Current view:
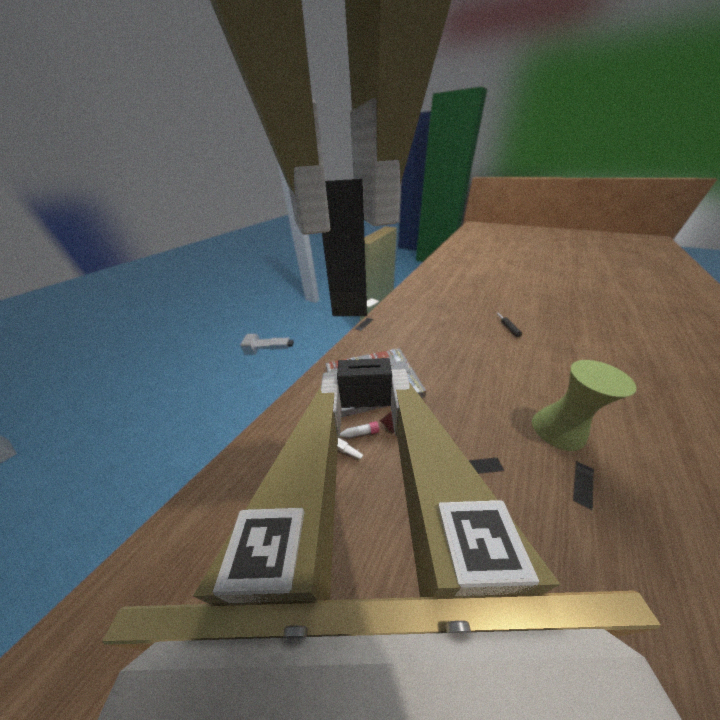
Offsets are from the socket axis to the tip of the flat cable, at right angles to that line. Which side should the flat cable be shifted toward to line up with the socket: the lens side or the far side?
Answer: the far side
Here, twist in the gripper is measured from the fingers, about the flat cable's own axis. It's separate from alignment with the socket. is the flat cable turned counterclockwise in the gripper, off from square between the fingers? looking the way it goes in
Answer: no
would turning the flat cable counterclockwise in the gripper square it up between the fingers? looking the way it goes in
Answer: yes
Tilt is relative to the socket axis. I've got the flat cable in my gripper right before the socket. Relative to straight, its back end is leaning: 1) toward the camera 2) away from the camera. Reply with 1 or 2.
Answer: 2
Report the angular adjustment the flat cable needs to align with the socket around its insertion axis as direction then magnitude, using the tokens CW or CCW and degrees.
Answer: CCW 6
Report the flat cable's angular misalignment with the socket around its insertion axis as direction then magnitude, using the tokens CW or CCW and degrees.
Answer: CW 6
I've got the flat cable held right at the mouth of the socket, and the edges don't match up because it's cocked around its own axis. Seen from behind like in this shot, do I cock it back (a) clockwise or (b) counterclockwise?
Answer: b
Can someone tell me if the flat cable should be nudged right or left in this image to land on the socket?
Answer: It should be nudged right.
